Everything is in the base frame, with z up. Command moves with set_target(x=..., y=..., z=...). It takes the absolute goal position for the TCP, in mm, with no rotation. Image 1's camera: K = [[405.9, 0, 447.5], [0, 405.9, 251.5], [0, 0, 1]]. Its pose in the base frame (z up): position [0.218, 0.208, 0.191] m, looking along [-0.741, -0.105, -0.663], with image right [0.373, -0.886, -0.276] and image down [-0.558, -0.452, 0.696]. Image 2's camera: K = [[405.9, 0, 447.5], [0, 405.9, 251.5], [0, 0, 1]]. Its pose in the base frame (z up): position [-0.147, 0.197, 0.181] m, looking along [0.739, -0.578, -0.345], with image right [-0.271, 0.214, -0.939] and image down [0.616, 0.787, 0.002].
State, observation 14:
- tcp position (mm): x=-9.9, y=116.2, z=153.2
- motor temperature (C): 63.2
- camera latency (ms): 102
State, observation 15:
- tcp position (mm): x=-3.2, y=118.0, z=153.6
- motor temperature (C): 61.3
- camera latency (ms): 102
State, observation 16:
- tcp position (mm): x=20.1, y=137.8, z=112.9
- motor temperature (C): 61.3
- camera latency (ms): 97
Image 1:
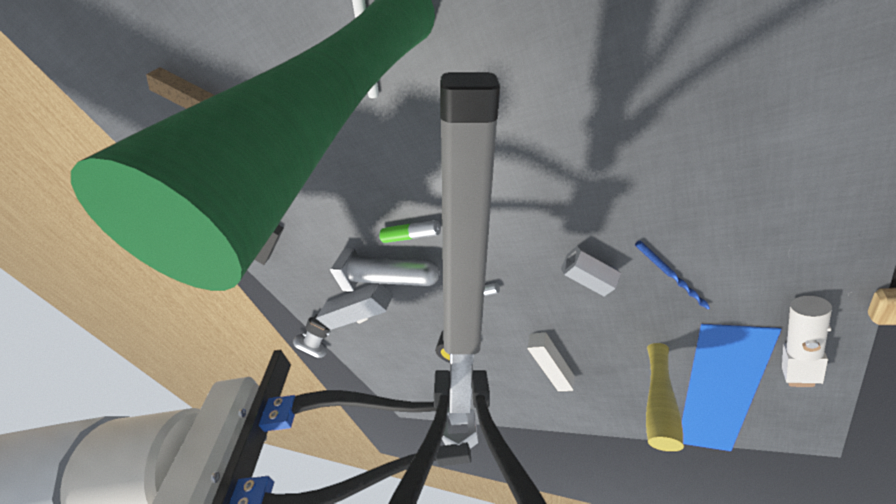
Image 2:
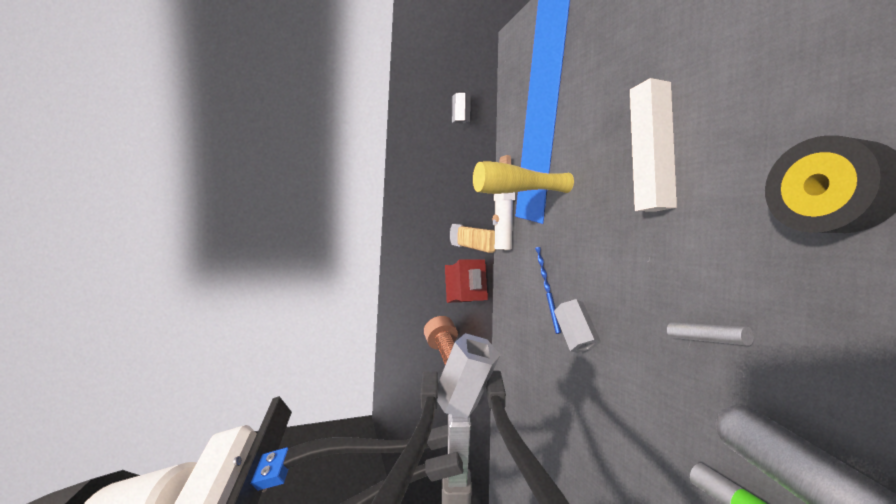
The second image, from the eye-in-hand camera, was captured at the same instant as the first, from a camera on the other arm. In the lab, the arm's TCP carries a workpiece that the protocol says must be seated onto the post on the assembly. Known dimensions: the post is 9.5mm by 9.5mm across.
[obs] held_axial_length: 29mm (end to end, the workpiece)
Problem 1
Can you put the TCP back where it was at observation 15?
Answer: set_target(x=-3.2, y=118.0, z=153.6)
